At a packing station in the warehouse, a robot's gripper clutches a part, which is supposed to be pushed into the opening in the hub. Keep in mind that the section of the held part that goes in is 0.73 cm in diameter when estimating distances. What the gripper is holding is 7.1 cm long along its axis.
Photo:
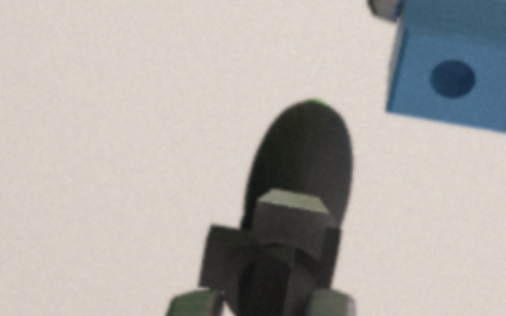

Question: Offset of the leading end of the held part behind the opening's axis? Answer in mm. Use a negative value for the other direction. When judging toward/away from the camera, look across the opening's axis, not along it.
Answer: 6.5

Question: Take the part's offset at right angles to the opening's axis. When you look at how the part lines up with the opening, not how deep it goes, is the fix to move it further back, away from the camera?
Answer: No

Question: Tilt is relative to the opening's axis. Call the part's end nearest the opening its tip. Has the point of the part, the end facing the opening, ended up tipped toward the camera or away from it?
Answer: Away from it

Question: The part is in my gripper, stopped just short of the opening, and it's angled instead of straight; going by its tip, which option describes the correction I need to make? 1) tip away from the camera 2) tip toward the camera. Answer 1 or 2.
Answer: 2
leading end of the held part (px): (314, 117)
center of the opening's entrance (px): (452, 79)
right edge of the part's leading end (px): (336, 118)
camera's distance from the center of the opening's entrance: 20.7 cm
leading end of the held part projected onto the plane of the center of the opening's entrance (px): (317, 101)
